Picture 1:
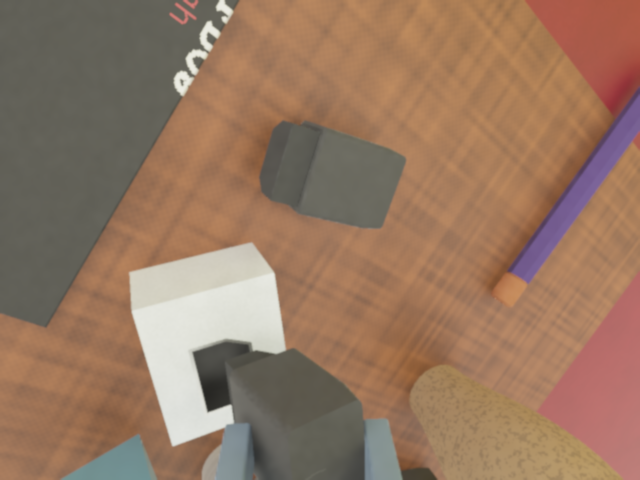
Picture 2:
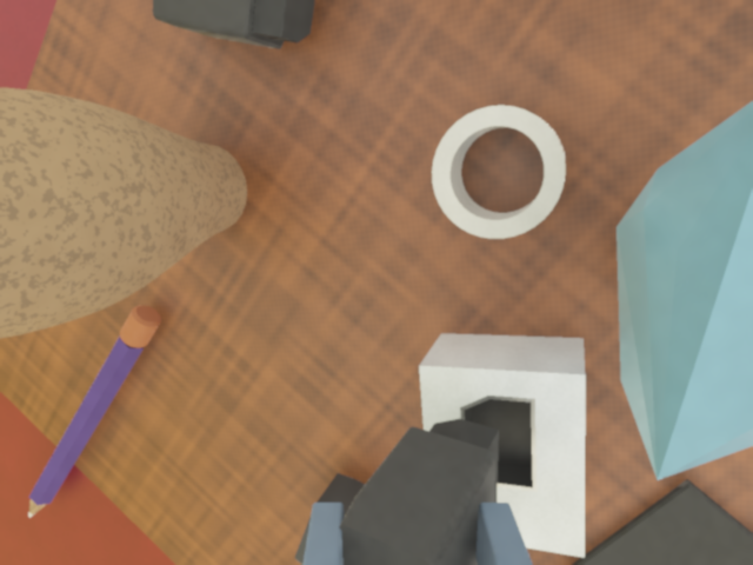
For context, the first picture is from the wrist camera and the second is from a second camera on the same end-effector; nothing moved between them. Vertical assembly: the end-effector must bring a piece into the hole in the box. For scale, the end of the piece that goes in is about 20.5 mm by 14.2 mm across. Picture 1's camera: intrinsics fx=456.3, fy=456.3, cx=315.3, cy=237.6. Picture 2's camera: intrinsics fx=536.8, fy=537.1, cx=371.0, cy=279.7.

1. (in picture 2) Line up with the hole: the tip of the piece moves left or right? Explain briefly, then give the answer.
Tip at (466, 458), hole at (498, 442)
Gap along the axis ≈ 8.4 mm
Pushed straight in, it lands at (472, 439)
Its miss has a component of 25.2 px left
Scale that way ≈ 4.56 px/mm
Offset = 25.2 / 4.56 = 5.5 mm
Answer: Right
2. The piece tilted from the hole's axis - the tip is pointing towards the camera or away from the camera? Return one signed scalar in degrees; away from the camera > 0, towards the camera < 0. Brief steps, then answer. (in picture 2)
If it were straight, the piece would be seen about 33° from end-on
It's seen about 45° from end-on
Its rear end leans 45 - 33 = 12° away from the camera, so its tip points towards the camera
Answer: -12
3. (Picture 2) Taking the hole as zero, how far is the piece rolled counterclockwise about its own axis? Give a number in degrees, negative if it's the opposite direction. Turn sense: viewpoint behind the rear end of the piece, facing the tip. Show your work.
Across its tip, its midline runs from (435, 449) to (498, 469)
Matched to the hole, that would run from (436, 451) to (498, 466)
So it's rolled about 5° clockwise
Answer: -5
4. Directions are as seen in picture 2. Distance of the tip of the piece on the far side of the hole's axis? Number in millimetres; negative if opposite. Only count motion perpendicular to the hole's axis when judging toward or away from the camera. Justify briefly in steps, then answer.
Picture 2: tip at (466, 458), hole at (498, 442)
Picture 1: tip at (255, 386), hole at (226, 374)
Let g be the gap along the axis, d the offset away from picture 2's camera, and s the offset to the right in picture 2
s ≈ -5.5 mm
In picture 2 it looks 5.4 mm out along the axis: 0.51 g + 0.86 d + 0.04 s = 5.4
In picture 1 it looks 5.7 mm out along the axis: 0.62 g - 0.73 d - 0.29 s = 5.7
Solving: g = 8.4 mm, d = 1.5 mm
Answer: 1.5
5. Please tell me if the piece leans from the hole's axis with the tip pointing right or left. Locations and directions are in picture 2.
Right
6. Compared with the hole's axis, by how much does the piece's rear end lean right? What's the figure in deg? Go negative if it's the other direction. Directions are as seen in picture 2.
-9
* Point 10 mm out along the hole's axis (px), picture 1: (234, 397)
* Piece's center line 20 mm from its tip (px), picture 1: (292, 425)
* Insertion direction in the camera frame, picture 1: [-0.38, -0.34, 0.86]
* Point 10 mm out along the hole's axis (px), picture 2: (491, 466)
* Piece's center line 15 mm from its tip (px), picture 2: (437, 506)
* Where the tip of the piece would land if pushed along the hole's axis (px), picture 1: (247, 368)
